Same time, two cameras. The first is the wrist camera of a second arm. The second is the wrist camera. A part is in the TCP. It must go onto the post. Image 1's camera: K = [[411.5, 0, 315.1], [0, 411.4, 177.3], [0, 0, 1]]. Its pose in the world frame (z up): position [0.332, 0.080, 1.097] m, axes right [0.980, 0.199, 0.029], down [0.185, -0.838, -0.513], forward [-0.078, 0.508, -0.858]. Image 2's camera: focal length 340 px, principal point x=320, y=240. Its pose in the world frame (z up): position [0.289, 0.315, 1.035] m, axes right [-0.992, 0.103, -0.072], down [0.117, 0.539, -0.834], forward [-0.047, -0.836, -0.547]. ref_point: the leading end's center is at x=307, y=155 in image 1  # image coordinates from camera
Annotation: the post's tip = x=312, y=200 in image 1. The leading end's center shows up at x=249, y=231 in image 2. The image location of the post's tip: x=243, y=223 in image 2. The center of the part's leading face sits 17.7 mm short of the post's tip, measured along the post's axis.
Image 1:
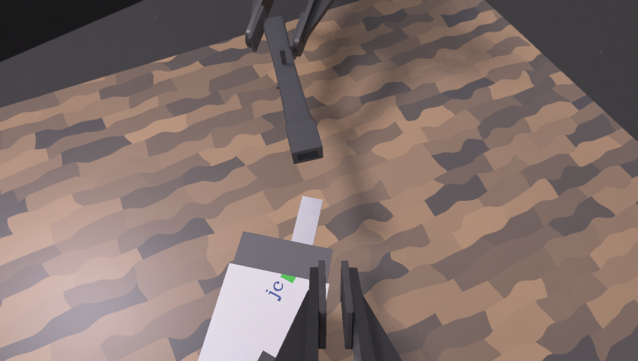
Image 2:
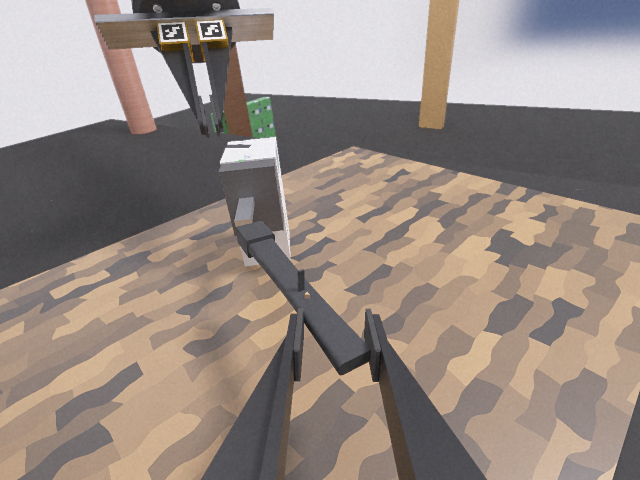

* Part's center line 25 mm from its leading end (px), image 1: x=296, y=110
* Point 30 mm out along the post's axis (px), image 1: x=326, y=141
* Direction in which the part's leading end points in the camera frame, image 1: [0.22, 0.84, -0.50]
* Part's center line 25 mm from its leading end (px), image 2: x=270, y=257
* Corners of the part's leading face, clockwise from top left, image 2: x=235, y=226, x=262, y=220, x=263, y=236, x=237, y=243
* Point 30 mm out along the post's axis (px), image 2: x=237, y=256
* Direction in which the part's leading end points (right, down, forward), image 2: [-0.50, -0.45, 0.74]
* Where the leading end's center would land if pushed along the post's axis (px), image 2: x=252, y=214
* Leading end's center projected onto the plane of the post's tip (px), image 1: x=298, y=191

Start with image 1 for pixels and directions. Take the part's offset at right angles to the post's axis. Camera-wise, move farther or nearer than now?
Farther

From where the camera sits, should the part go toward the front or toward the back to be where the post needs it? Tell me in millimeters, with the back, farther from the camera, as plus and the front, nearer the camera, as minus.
+4.3 mm

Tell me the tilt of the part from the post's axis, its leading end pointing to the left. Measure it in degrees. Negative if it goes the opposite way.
-24

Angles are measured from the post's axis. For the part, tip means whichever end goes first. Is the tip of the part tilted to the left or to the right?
The tip is tilted to the right.

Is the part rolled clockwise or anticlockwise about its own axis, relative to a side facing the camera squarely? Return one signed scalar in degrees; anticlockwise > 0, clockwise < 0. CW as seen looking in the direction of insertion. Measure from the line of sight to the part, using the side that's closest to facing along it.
4

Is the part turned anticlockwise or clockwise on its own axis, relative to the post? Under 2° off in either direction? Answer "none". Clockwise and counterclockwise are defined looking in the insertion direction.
Clockwise

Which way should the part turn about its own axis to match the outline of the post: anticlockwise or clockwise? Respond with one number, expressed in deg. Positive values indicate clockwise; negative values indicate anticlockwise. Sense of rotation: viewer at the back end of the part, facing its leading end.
-5
